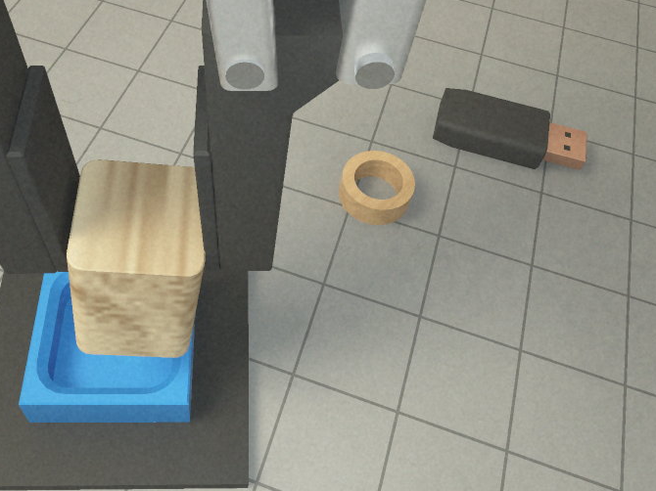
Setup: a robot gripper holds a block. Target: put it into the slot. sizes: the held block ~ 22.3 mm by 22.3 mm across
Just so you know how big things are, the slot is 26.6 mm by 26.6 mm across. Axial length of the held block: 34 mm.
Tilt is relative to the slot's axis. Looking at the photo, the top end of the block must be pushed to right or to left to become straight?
left

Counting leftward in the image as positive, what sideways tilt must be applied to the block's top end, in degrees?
6°

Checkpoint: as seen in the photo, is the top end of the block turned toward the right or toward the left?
right

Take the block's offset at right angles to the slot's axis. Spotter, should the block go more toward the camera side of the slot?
No

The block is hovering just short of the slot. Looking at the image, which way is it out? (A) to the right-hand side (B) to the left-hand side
A

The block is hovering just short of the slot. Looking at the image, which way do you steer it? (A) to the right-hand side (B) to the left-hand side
B

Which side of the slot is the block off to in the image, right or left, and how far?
Right, 5.8 mm
